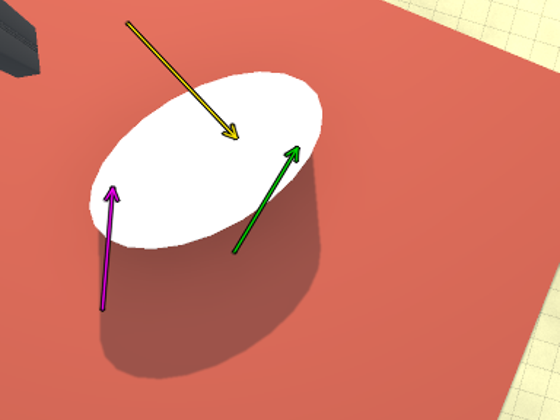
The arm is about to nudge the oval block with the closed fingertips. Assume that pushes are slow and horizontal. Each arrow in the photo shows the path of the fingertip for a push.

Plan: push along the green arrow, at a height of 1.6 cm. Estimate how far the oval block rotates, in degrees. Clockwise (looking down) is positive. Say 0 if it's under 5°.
-18
